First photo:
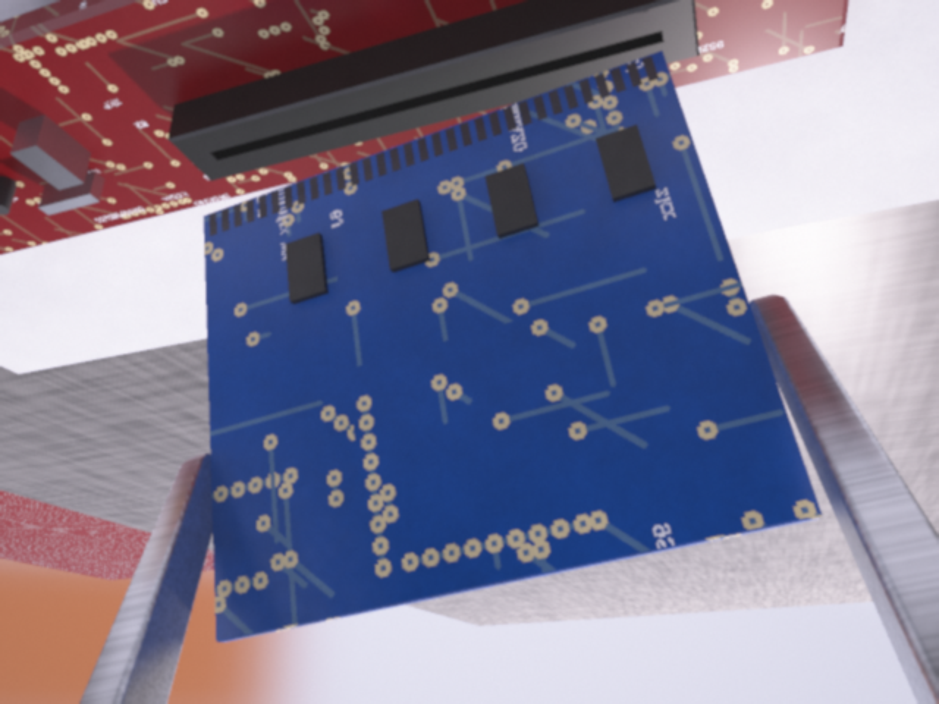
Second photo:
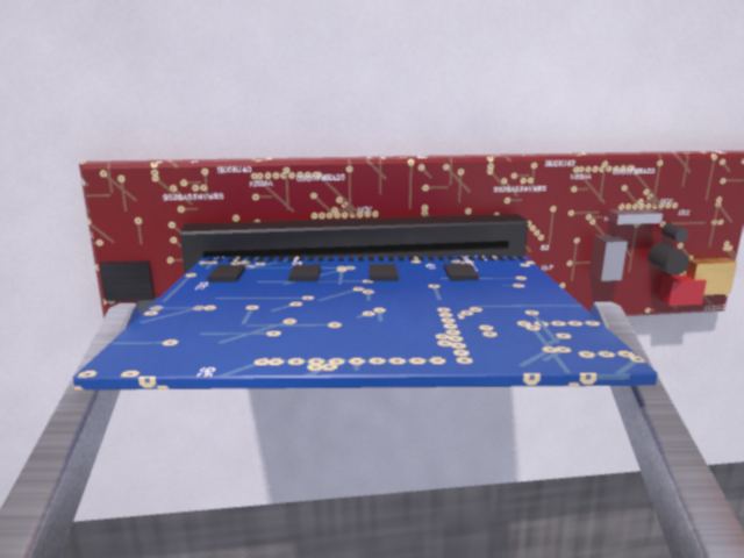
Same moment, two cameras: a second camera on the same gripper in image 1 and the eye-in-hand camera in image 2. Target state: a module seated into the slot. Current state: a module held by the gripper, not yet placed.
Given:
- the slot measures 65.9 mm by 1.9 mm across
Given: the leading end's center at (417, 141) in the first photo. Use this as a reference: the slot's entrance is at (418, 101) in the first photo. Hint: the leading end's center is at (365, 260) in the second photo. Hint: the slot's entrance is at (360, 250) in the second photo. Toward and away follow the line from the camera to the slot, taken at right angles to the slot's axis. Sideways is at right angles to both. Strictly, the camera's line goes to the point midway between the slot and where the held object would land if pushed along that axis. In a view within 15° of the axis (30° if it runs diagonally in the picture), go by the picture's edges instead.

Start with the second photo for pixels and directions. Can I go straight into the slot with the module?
No. Swing the module's tail end 4.8 deg right and 7.0 deg farther from the camera, pivoting on its leading end. Then push it straight in.
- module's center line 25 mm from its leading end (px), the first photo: (445, 307)
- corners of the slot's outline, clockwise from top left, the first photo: (214, 151), (654, 32), (656, 44), (222, 159)
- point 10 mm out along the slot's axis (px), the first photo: (417, 159)
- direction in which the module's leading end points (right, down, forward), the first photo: [-0.16, -0.91, 0.39]
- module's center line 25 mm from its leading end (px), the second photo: (365, 296)
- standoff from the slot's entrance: 7 mm
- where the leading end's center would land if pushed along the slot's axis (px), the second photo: (360, 250)
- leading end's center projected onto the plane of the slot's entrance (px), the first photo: (418, 101)

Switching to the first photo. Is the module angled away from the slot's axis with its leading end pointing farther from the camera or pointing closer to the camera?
closer

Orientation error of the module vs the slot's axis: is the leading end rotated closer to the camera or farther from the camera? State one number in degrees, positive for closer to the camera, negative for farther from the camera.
+1.7
